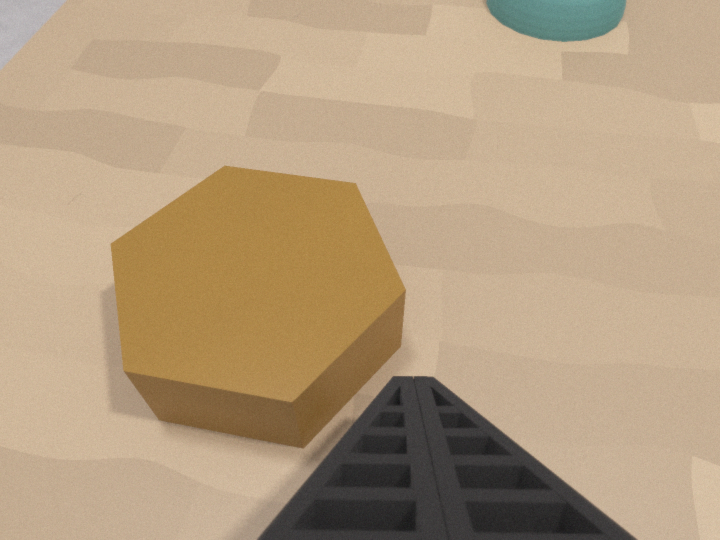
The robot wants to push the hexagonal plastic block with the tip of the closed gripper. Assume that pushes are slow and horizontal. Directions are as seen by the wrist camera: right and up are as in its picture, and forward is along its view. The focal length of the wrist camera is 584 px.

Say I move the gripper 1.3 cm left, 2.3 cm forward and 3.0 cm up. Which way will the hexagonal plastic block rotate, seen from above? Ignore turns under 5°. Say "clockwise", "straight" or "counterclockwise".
counterclockwise
